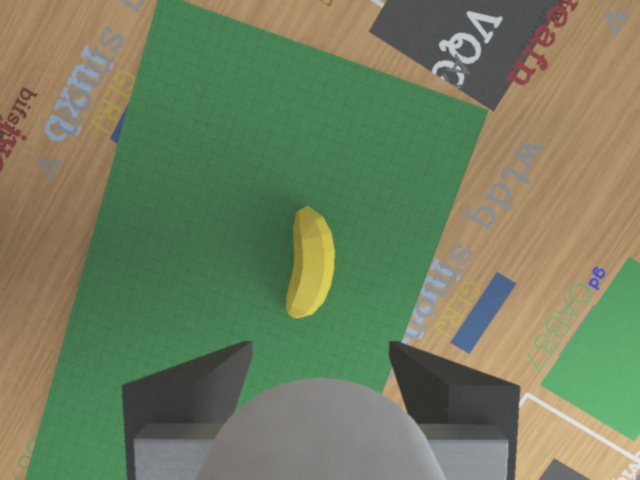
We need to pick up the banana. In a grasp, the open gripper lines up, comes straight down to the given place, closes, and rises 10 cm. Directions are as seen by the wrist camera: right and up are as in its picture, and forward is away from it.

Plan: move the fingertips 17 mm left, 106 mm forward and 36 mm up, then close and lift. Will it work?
Yes

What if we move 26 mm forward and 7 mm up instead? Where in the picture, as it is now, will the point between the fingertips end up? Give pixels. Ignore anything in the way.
[320, 317]

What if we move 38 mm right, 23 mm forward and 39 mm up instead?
[385, 265]

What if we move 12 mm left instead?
[297, 347]

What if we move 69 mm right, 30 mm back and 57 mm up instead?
[501, 233]

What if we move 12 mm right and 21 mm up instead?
[345, 306]

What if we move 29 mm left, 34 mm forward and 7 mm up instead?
[274, 314]

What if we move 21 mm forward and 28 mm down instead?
[320, 382]

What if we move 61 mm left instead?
[198, 348]
